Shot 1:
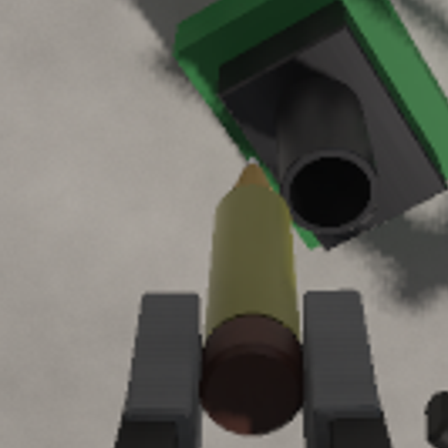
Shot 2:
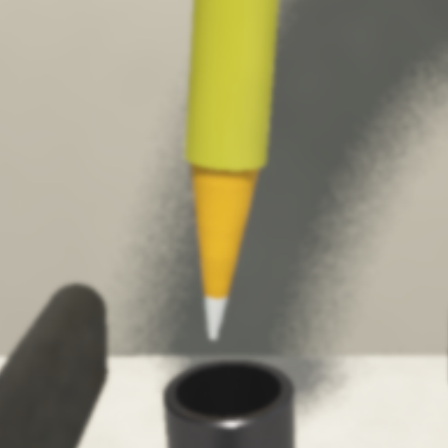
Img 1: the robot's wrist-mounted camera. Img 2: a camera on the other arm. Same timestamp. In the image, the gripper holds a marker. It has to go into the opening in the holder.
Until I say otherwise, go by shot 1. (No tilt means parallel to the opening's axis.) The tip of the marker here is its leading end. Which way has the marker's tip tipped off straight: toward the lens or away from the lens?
Away from the lens, by 8°.
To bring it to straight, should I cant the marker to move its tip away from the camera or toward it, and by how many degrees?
Tip toward the camera, 8°
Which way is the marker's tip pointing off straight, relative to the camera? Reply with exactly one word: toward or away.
away
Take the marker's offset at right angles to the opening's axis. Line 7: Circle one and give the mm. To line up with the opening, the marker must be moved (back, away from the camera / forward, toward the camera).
Back, away from the camera, 9.8 mm
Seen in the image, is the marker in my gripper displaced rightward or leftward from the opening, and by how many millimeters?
Leftward, 16.1 mm
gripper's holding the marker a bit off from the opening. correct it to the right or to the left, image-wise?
to the right
